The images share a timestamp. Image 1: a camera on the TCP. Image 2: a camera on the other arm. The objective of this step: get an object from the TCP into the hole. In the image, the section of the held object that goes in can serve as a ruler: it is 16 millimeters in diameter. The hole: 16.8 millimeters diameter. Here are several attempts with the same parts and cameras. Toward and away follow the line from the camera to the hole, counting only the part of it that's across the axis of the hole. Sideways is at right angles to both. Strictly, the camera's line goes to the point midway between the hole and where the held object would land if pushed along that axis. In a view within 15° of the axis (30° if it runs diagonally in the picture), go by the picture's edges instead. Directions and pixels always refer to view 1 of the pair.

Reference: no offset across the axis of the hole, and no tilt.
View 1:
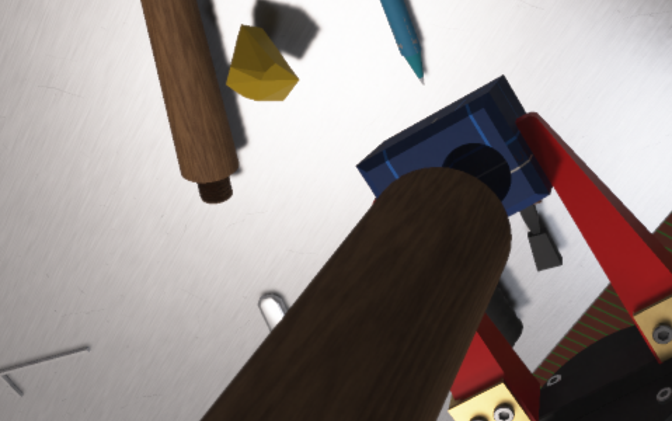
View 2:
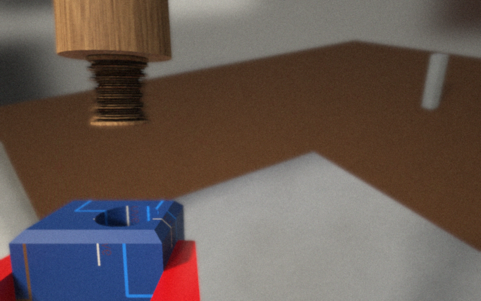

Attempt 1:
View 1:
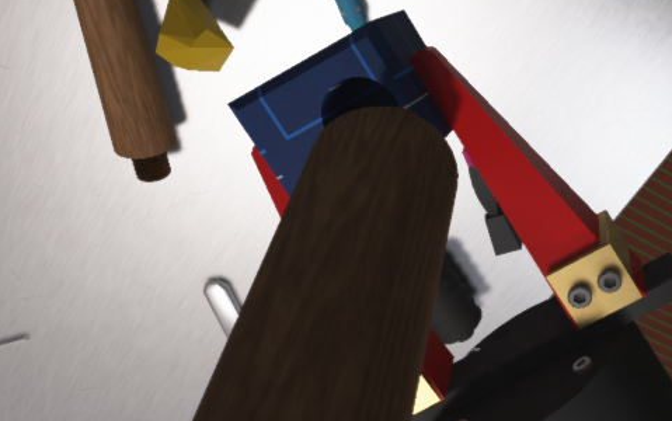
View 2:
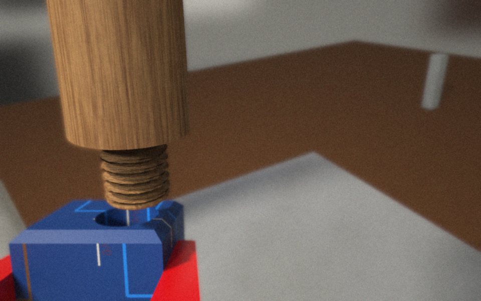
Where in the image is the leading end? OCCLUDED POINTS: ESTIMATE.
(394, 141)
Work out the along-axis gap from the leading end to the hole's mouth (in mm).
8.0 mm

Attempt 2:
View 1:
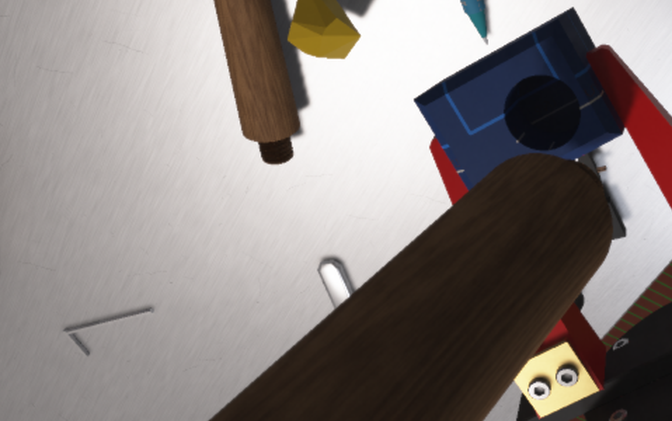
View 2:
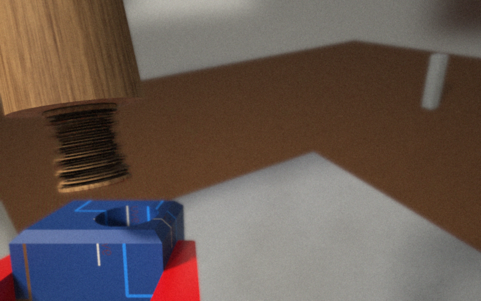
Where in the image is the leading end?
(569, 194)
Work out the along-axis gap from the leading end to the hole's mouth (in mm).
13.1 mm

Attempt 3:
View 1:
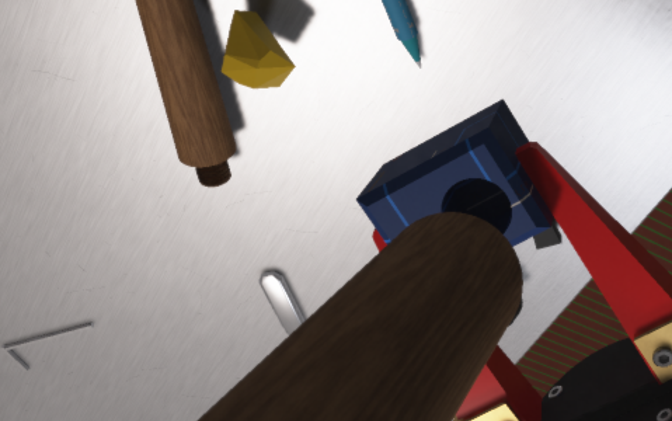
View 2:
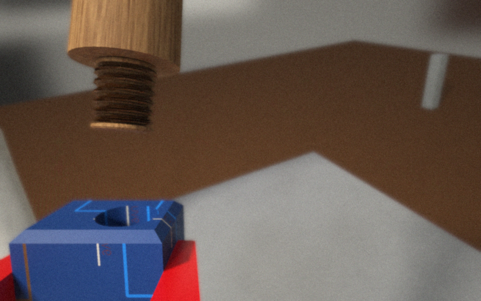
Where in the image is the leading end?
(470, 259)
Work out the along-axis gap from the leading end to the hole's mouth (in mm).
24.0 mm
